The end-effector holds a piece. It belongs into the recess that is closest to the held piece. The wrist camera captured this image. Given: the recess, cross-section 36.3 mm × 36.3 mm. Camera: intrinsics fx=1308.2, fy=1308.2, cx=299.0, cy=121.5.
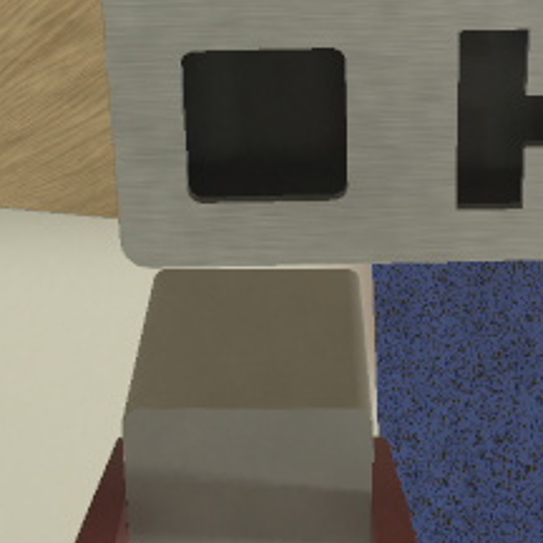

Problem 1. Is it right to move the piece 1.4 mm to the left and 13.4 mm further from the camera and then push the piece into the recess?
Not yet. That move goes the wrong way. Shift the piece 1.4 mm to the left and 13.4 mm nearer to the camera. Then push it straight in.

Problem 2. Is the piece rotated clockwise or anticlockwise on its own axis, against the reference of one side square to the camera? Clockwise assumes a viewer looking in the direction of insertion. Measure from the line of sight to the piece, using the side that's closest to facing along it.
Anticlockwise

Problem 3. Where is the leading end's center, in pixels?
(257, 358)

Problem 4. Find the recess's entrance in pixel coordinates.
(265, 127)

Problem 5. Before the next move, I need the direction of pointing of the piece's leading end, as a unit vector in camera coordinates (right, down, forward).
[0.00, -0.35, 0.93]

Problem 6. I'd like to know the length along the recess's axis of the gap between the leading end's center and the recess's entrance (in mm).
75.9 mm

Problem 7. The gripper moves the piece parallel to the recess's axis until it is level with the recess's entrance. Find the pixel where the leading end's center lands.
(267, 182)

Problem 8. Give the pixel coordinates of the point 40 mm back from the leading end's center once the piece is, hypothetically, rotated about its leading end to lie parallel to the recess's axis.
(249, 505)

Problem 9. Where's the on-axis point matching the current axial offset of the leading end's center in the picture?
(254, 289)
